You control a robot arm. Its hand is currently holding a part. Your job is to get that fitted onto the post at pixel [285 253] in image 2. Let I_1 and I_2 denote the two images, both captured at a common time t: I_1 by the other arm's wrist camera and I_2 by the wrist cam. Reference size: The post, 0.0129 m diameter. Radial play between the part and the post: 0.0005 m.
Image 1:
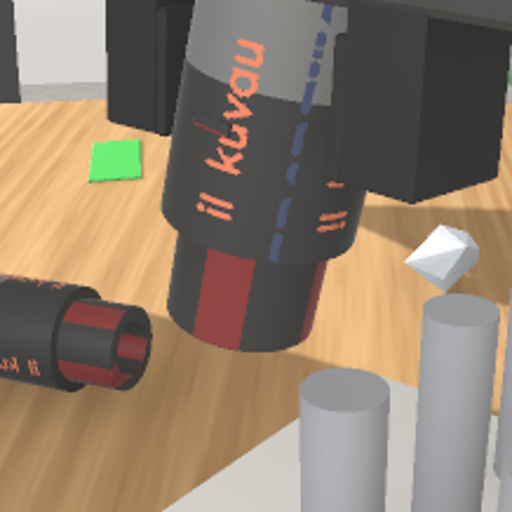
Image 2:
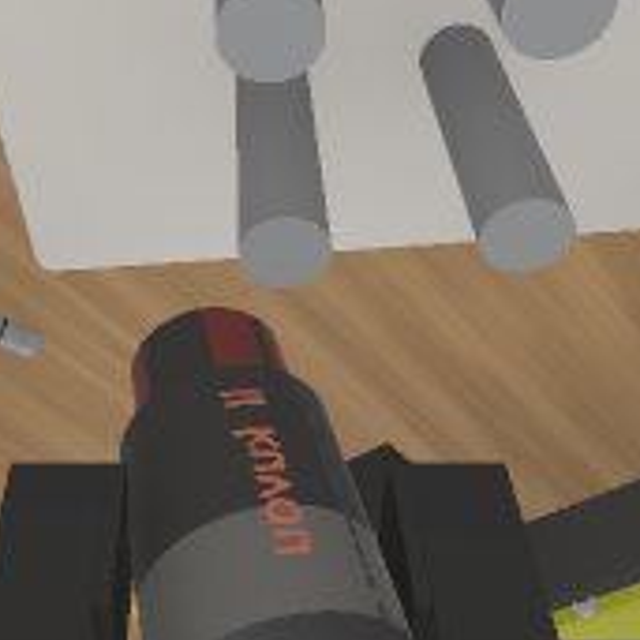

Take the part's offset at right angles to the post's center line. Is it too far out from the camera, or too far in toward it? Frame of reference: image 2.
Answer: Too far out from the camera, 9.4 mm.
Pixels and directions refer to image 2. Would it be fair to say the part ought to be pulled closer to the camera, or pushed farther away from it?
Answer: pulled
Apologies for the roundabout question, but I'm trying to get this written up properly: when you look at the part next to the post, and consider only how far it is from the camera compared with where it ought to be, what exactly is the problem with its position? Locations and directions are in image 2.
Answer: It's too far from the camera
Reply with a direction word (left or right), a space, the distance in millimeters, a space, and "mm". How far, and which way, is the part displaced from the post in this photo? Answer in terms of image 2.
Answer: left 11.1 mm
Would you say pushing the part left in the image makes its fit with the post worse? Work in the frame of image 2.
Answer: Yes
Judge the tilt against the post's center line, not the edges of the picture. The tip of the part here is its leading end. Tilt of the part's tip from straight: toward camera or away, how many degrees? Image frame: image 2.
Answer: Away, 5°
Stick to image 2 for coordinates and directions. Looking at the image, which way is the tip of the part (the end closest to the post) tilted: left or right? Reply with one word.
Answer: left
